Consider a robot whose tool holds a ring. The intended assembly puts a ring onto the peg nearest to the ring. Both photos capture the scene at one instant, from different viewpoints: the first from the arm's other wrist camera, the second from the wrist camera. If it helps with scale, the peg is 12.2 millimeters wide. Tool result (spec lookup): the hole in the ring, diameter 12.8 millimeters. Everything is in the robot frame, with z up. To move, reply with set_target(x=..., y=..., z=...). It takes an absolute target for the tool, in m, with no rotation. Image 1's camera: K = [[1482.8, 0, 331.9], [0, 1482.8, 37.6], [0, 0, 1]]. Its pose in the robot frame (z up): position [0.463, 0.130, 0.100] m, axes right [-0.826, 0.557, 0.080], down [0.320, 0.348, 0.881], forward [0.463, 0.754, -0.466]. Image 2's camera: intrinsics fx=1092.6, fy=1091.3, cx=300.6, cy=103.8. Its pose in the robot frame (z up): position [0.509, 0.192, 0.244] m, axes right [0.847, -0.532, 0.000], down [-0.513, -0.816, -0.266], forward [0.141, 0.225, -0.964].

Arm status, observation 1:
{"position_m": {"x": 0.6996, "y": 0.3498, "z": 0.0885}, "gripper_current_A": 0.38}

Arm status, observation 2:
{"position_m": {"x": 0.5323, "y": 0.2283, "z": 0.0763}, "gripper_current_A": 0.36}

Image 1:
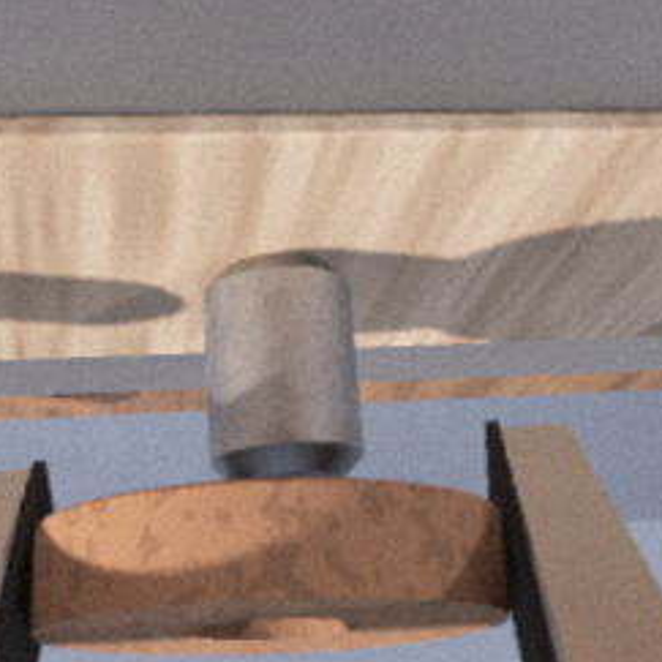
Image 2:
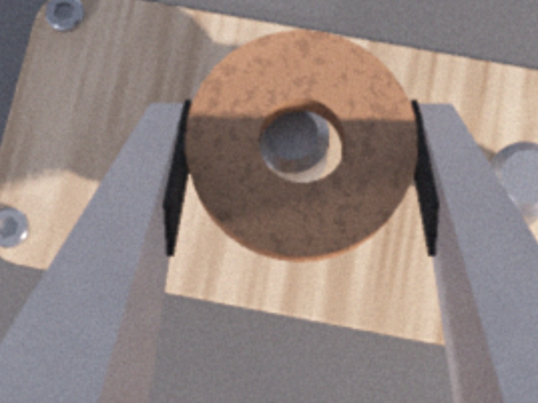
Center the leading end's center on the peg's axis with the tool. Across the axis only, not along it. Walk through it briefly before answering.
Now at {"x": 0.5323, "y": 0.2283, "z": 0.0763}
Move by {"x": 0.0008, "y": 0.0039, "z": 0.0000}
x: 0.5323 + 0.0008 = 0.5331
y: 0.2283 + 0.0039 = 0.2322
z: 0.0763 + 0.0000 = 0.0763
Answer: set_target(x=0.5331, y=0.2322, z=0.0763)
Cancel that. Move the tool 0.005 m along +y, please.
set_target(x=0.5323, y=0.2333, z=0.0763)
